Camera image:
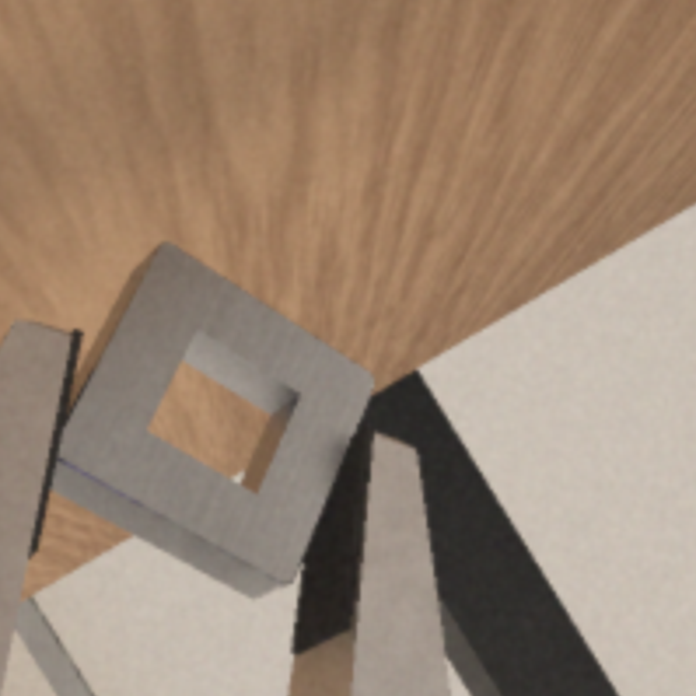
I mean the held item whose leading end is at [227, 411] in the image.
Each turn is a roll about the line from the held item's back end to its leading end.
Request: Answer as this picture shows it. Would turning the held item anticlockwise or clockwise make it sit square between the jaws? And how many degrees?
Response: anticlockwise, 14 degrees
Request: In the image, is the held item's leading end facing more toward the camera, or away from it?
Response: toward
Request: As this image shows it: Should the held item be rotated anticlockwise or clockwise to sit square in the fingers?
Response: anticlockwise
